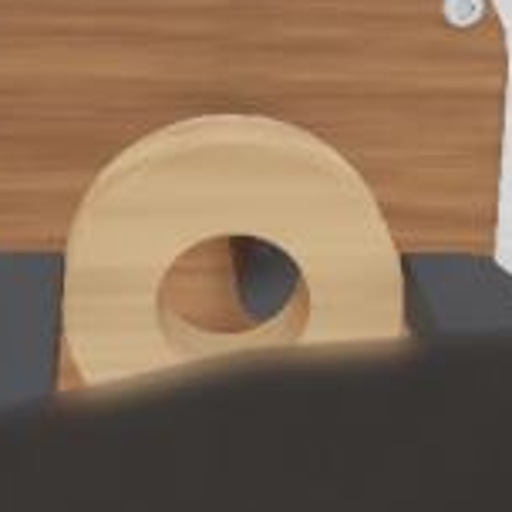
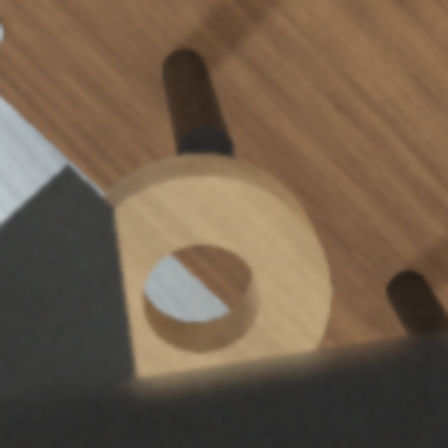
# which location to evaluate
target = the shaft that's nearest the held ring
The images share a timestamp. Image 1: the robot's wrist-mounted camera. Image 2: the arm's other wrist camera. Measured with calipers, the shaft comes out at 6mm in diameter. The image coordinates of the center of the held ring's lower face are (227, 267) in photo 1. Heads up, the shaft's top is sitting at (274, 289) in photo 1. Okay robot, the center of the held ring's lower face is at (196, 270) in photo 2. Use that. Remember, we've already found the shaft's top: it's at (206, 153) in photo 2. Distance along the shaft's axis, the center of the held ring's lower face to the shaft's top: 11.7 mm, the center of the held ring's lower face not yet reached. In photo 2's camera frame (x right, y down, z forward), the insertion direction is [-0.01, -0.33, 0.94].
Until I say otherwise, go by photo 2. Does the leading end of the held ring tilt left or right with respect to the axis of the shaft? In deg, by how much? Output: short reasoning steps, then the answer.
Leading end at (196, 270)
10 mm back along its center line: (203, 313)
If it were straight, that would be at (204, 312)
The difference has a component of 0.5 px left
At about 11.2 px/mm, that's 0.5 / 11.2 = 0.0 mm
Its tail end leans asin(0.0 / 10) = 0° that way
Final answer: 0°
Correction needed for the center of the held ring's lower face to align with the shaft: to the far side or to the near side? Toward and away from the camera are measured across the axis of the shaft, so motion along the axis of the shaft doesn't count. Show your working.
Photo 2: leading end at (196, 270), shaft at (206, 153)
Photo 1: leading end at (227, 267), shaft at (274, 289)
Let g be the gap along the axis, d the offset away from photo 2's camera, and s the offset to the right in photo 2
s ≈ -3.4 mm
In photo 2 it looks 10.7 mm out along the axis: 0.3 g + 0.95 d + 0.04 s = 10.7
In photo 1 it looks -2.4 mm out along the axis: 0.41 g - 0.65 d + 0.64 s = -2.4
Solving: g = 11.7 mm, d = 7.7 mm
Final answer: near side
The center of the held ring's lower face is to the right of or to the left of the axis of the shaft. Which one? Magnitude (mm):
3.4 mm left
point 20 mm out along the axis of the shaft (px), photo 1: (299, 404)
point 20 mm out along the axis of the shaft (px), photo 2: (223, 219)
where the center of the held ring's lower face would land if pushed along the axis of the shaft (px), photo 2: (188, 228)
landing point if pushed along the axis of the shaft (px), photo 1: (218, 210)
